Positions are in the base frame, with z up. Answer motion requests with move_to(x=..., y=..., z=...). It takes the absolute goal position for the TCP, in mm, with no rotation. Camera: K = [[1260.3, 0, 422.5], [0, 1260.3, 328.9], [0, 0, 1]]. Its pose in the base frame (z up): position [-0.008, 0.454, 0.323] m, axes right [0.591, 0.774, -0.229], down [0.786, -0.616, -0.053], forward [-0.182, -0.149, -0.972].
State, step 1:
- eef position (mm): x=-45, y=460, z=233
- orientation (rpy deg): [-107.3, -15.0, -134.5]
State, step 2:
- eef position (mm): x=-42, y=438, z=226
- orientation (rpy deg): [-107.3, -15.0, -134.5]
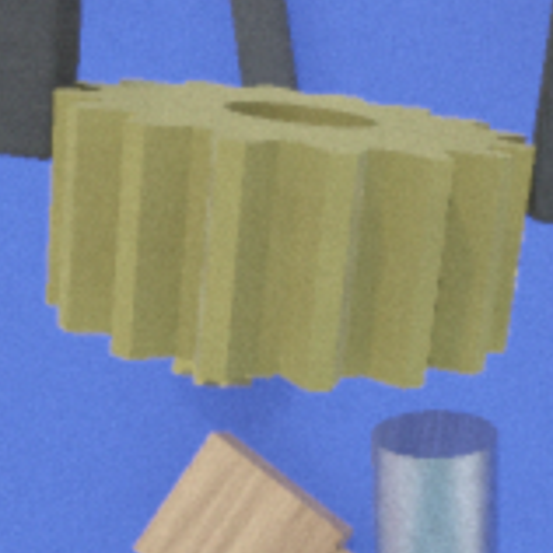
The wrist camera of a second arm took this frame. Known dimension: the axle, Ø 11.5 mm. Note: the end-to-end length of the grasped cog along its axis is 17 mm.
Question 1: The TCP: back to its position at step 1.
move_to(x=-45, y=460, z=233)
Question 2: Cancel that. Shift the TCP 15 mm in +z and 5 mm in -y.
move_to(x=-42, y=433, z=241)
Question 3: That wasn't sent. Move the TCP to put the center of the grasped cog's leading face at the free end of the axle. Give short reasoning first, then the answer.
Now at x=-42, y=438, z=226
Move by x=15, y=2, z=-10
x: -42 + 15 = -27
y: 438 + 2 = 440
z: 226 - 10 = 216
=> move_to(x=-27, y=440, z=216)
